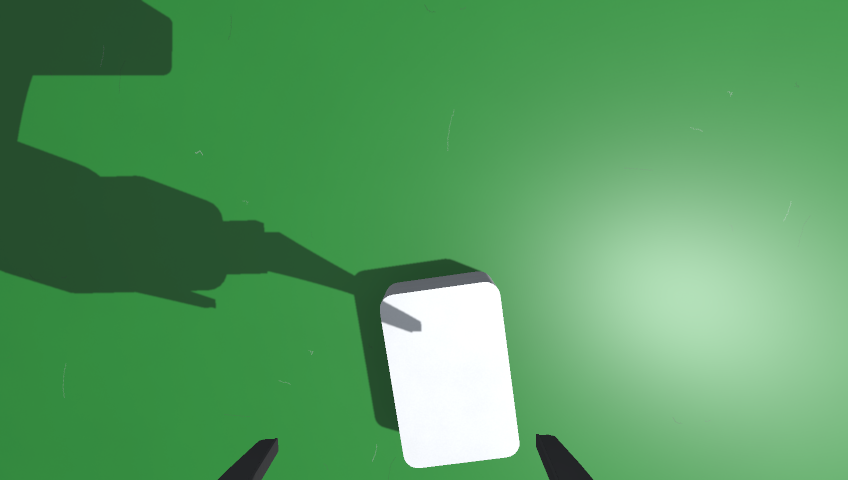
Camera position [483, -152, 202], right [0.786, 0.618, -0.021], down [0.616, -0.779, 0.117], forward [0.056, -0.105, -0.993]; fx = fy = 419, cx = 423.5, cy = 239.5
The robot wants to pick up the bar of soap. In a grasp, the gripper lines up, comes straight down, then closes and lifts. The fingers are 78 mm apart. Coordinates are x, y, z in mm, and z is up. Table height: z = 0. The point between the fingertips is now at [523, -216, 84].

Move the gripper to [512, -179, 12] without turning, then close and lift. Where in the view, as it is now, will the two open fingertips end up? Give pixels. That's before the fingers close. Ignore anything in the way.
[362, 277] and [531, 273]

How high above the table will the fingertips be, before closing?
12 mm

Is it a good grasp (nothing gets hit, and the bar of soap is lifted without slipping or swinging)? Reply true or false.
false
